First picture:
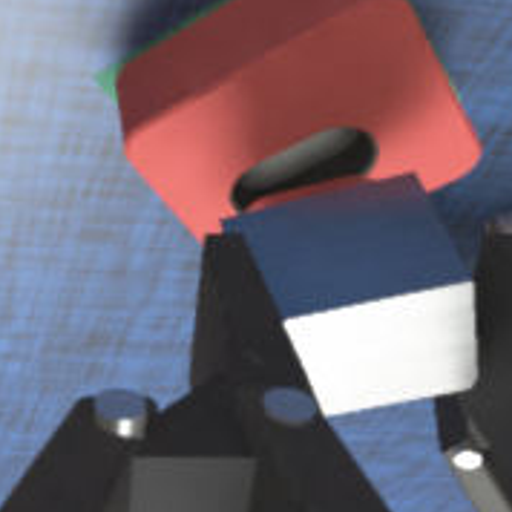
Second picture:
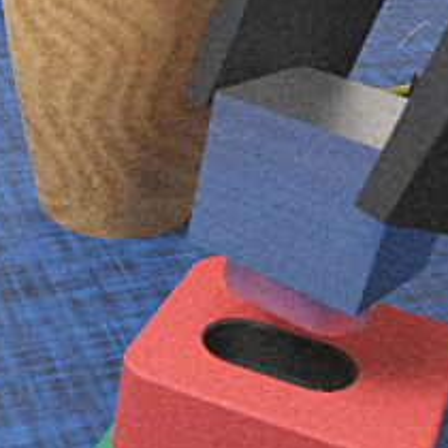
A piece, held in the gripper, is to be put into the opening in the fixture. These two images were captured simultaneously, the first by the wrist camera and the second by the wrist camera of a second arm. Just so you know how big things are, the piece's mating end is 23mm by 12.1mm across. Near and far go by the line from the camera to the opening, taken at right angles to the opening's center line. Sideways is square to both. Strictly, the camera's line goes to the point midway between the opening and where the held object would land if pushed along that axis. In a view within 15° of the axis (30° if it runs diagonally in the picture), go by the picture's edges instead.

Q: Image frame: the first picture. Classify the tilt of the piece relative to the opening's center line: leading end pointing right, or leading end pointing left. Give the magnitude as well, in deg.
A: right, 1 degree

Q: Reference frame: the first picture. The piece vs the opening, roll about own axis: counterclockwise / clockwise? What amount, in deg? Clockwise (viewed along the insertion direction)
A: clockwise, 17 degrees

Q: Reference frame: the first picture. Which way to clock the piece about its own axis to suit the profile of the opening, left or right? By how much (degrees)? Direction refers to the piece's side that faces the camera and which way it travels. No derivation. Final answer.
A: left, 17 degrees

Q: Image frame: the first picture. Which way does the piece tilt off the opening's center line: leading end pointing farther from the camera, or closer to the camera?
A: farther

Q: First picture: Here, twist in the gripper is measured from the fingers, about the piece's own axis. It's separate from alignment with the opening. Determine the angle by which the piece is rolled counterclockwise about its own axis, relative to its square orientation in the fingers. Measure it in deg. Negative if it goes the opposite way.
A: 20
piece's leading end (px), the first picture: (313, 213)
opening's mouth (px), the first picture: (302, 176)
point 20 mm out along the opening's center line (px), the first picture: (336, 267)
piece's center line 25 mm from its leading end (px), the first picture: (357, 339)
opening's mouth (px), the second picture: (278, 353)
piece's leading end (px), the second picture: (292, 300)
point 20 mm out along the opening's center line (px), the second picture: (312, 236)
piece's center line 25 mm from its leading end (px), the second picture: (341, 133)
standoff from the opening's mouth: 9 mm
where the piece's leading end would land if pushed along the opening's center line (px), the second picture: (278, 350)
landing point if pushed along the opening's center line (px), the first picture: (299, 174)
